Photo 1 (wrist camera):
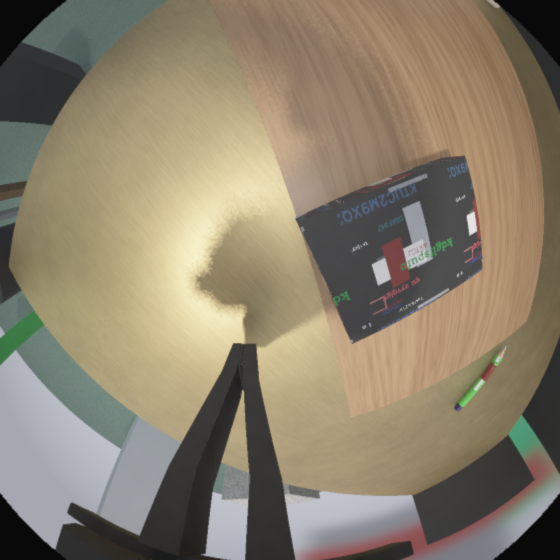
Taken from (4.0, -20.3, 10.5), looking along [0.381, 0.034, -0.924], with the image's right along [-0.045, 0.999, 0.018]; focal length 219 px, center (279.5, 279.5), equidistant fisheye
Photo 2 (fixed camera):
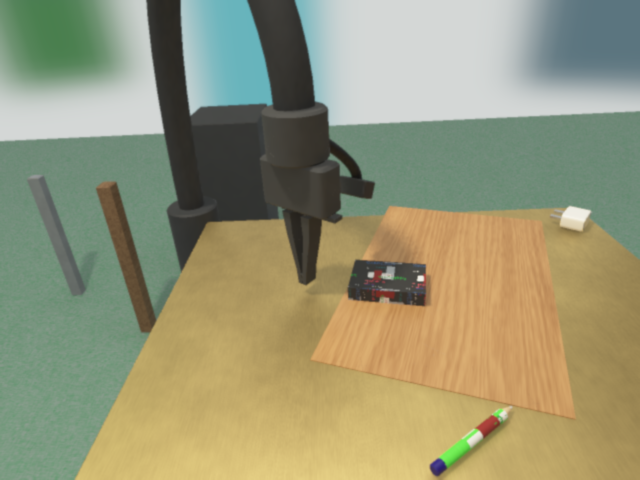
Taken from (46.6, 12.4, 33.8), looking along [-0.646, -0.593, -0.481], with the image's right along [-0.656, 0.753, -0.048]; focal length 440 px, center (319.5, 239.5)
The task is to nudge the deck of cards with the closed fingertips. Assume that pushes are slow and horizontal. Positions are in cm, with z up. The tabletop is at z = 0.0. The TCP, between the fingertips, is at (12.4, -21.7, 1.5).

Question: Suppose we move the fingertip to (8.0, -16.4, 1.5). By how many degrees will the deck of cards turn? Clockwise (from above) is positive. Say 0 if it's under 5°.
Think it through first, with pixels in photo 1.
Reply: The push goes from (246, 357) to (355, 288).
In photo 1, it goes mostly right.
The center of mass is at (408, 244). Projected to the push's height, it's at (413, 247).
The push's line passes through the center of mass.
Pushing right, through the center of mass, slides it with almost no turn.
Answer: 0
